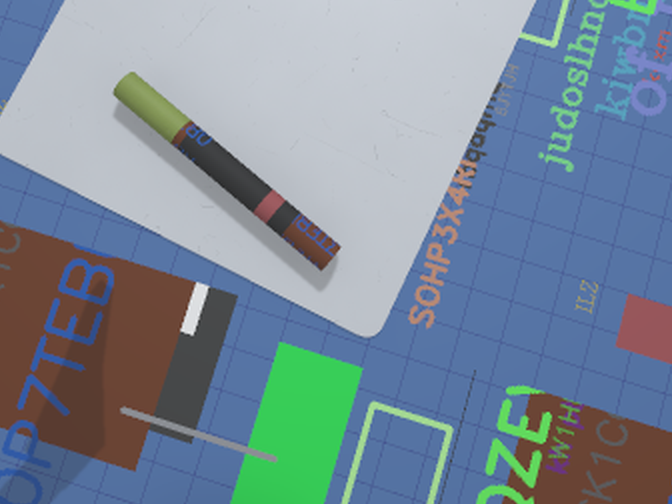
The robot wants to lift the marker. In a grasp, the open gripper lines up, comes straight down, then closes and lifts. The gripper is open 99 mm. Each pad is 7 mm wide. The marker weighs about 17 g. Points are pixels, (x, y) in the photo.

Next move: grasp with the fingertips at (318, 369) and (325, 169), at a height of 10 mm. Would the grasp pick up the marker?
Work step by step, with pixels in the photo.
Way in: clear.
The fingers overlap it by 6 mm from their tips.
They meet a corner or a slope.
That's too steep for friction to hold.
Answer: No.
